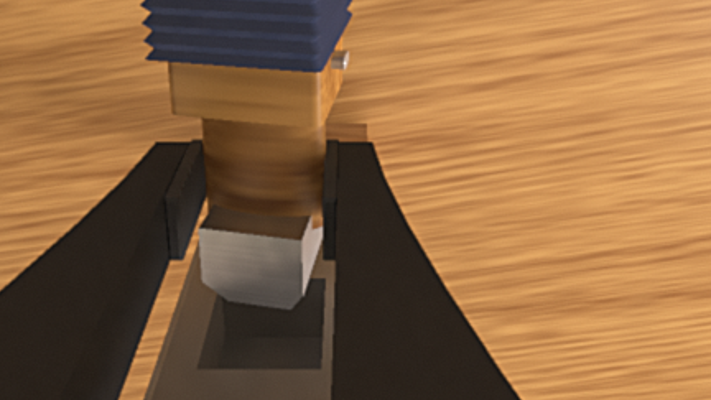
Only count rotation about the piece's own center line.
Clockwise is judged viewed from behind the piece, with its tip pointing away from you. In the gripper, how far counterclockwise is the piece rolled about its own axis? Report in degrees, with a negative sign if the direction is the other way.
-10
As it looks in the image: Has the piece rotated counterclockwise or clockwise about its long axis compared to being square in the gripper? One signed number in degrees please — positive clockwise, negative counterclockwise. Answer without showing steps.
10
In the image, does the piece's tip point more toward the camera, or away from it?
Away
